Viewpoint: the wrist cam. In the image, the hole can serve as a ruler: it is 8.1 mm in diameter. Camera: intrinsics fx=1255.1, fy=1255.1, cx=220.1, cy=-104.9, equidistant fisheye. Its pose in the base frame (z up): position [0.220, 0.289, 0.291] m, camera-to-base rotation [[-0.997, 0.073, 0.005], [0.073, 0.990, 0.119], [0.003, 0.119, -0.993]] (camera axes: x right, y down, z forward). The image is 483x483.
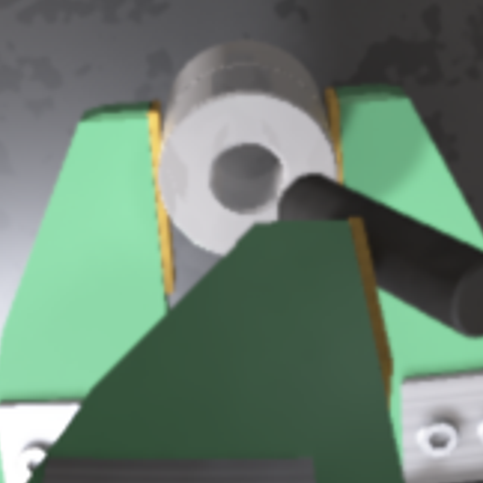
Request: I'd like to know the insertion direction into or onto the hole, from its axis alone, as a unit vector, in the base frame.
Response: [0.00, -0.01, -1.00]
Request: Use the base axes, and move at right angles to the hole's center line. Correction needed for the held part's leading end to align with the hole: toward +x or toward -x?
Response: +x
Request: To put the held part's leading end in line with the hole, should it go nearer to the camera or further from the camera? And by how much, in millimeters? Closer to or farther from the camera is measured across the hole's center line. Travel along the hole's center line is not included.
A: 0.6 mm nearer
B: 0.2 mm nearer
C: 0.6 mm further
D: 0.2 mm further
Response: C
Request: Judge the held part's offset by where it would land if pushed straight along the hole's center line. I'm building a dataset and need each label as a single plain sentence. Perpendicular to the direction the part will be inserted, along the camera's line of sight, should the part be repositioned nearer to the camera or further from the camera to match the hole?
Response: It should be repositioned further from the camera.
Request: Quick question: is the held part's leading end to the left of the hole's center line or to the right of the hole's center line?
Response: Right
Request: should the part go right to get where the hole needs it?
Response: no
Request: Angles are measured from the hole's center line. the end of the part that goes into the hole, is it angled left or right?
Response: left
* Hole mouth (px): (248, 177)
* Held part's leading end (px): (306, 205)
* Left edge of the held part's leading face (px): (275, 216)
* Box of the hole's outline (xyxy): [212, 144, 284, 210]
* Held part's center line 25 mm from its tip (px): (451, 281)
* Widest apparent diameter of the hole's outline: 71 px
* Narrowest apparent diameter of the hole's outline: 66 px
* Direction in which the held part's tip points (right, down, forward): [-0.45, -0.06, 0.89]
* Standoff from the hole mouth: 12.3 mm
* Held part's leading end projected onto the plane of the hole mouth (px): (298, 166)
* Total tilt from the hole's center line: 27°
